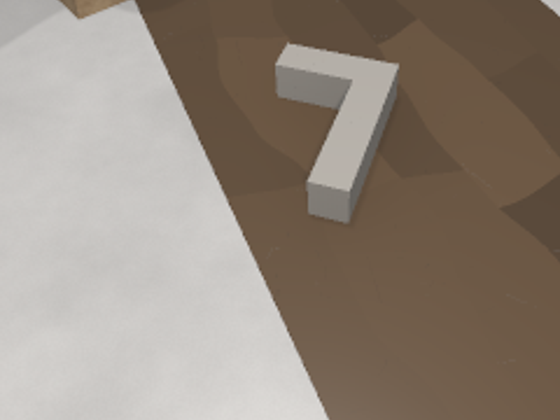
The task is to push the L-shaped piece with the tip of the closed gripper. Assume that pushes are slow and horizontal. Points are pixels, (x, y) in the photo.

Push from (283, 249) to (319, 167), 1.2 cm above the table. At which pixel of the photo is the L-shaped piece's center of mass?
(344, 115)

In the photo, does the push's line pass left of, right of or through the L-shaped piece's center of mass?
Through it

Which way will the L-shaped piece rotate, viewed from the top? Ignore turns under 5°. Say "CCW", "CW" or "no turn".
no turn
